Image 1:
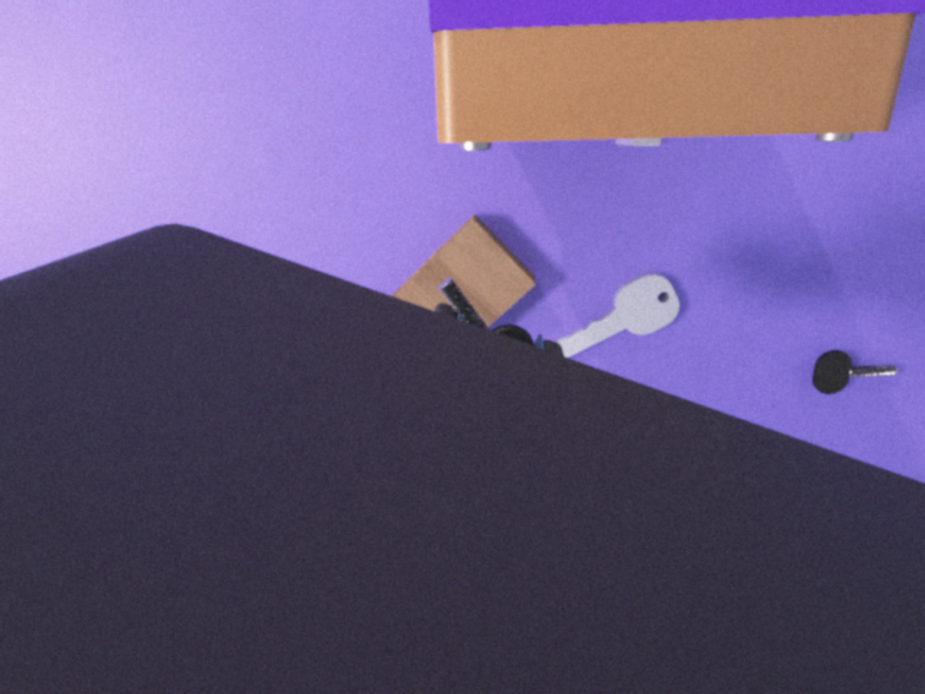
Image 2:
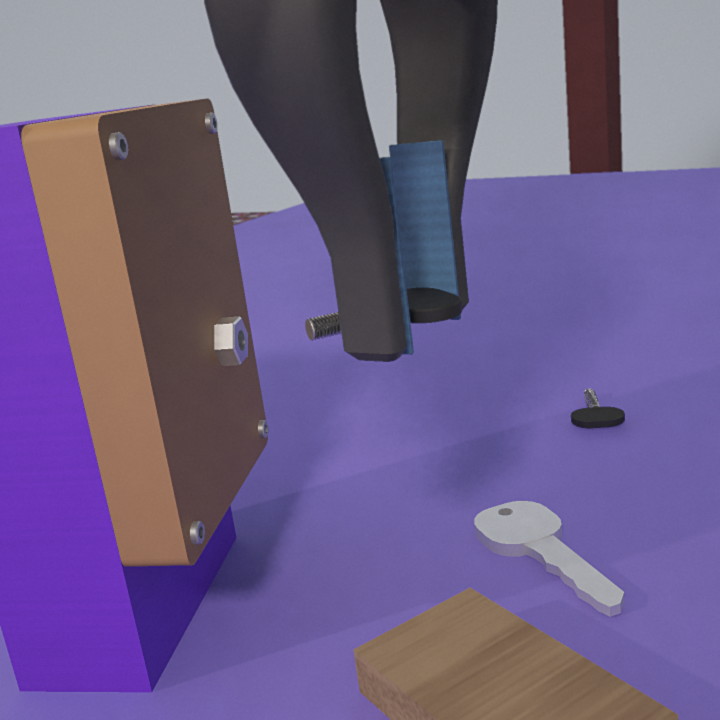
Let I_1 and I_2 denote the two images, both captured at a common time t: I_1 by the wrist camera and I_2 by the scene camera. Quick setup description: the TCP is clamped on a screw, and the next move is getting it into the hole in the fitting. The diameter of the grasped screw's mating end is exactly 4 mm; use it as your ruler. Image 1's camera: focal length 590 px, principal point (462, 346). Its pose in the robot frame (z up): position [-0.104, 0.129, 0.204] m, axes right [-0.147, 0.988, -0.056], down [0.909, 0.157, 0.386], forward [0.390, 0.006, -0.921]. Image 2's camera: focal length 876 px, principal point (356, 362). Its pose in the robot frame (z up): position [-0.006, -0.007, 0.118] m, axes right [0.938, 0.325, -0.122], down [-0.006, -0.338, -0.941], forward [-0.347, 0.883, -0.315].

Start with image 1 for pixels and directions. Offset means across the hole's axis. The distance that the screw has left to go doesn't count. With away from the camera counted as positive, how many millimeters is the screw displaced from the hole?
-17.3 mm

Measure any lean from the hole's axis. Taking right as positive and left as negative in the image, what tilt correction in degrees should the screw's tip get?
34.2°

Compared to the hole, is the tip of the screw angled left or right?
Left.
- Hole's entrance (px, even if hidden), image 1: (641, 144)
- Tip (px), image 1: (444, 283)
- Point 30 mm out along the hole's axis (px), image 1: (630, 275)
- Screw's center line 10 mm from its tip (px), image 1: (470, 317)
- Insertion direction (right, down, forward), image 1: [-0.03, -0.92, -0.39]
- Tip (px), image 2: (309, 329)
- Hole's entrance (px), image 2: (241, 340)
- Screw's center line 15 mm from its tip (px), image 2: (387, 312)
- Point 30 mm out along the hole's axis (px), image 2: (371, 331)
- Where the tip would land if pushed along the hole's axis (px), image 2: (158, 340)
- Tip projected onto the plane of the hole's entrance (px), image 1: (439, 154)

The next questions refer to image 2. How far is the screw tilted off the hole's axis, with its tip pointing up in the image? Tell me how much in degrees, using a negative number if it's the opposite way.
-8.3

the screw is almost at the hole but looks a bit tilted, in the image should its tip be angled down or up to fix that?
its tip should be angled up.
